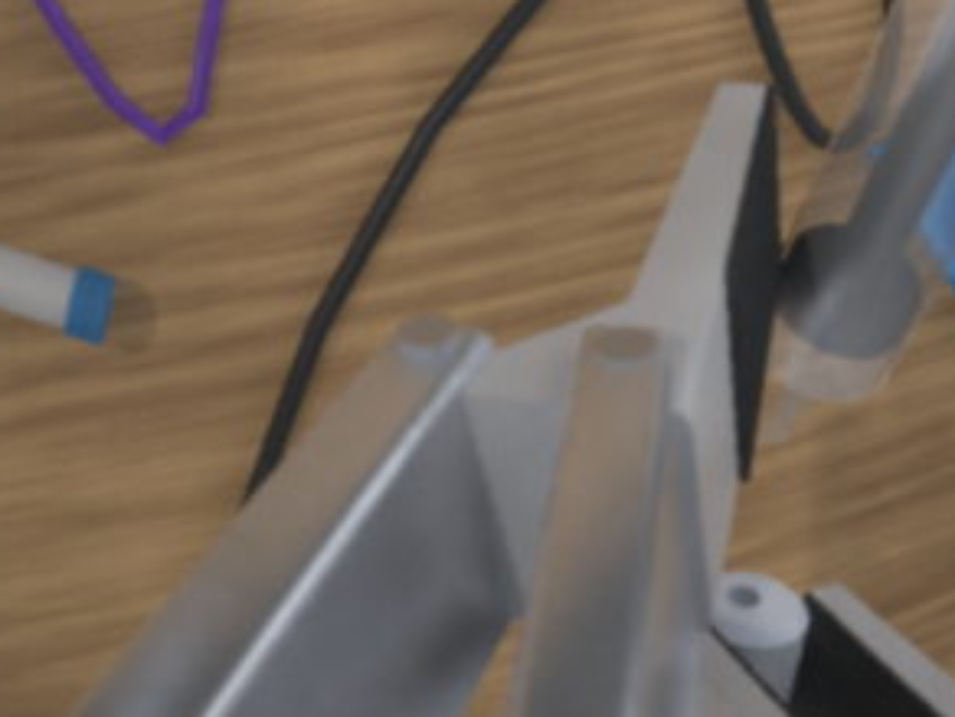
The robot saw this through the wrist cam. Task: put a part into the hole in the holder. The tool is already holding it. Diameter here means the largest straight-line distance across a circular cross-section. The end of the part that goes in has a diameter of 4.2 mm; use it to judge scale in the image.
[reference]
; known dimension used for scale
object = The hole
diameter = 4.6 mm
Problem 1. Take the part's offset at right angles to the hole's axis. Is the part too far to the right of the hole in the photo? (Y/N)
N
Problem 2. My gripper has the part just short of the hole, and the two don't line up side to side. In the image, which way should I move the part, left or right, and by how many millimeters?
Right, 0.9 mm
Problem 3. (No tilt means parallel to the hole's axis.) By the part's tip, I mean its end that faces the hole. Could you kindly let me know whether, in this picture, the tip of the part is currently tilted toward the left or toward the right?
The tip is tilted toward the left.
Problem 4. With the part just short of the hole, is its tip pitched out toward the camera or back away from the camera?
Back away from the camera
